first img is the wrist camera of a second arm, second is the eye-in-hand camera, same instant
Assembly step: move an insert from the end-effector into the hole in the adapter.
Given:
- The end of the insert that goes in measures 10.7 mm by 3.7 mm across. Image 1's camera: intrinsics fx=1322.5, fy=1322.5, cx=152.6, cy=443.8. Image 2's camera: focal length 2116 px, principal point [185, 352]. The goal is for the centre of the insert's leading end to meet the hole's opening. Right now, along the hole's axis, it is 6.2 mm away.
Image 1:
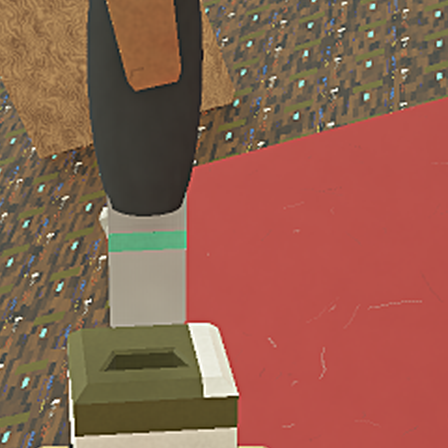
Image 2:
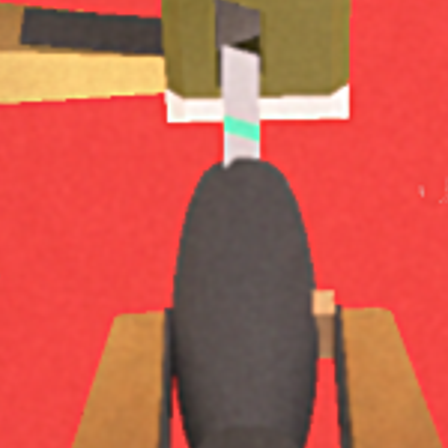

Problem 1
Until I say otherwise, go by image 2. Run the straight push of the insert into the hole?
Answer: Yes. It's lined up and straight, so slide it straight in.
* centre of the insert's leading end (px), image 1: [146, 319]
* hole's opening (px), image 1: [145, 358]
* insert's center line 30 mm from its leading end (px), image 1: [145, 115]
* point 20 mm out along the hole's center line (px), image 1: [145, 231]
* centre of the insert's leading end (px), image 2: [241, 82]
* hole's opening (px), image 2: [238, 46]
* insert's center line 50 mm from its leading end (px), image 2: [246, 428]
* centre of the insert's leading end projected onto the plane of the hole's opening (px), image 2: [240, 47]
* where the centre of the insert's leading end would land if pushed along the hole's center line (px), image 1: [146, 357]

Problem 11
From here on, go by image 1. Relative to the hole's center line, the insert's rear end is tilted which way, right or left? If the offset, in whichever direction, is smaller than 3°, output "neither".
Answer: neither

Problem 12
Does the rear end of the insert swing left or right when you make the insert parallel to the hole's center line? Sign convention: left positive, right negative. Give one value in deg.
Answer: 0
